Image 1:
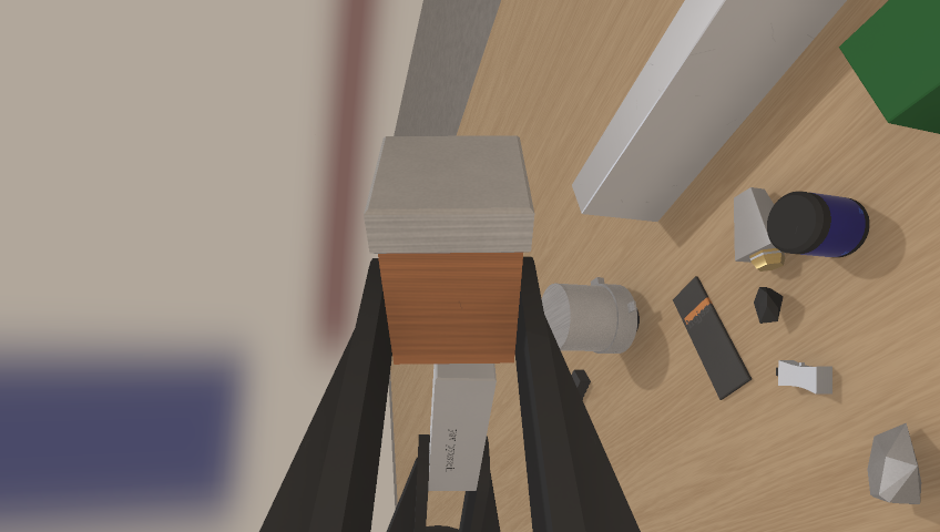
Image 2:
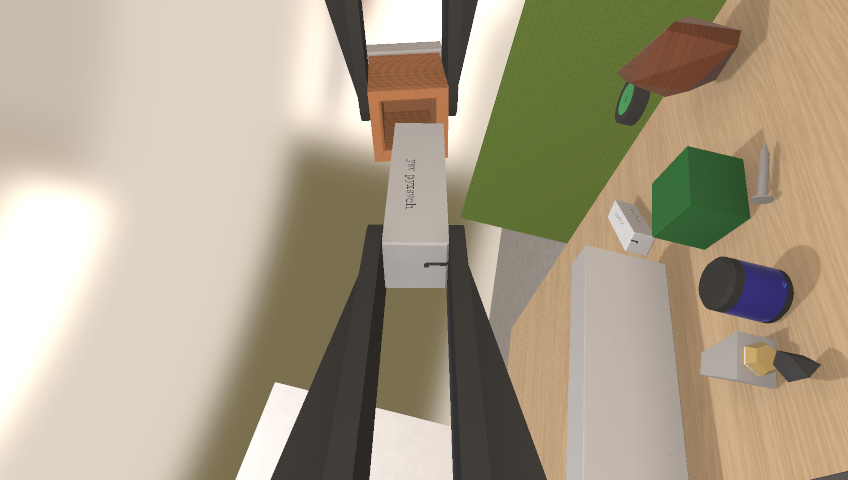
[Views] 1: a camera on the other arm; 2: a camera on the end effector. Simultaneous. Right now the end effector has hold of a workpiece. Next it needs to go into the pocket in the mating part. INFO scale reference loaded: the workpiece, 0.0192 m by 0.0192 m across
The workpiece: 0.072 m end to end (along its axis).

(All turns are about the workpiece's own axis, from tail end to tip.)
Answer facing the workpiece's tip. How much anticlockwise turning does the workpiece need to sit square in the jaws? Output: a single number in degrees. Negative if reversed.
0
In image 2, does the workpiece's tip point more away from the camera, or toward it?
away
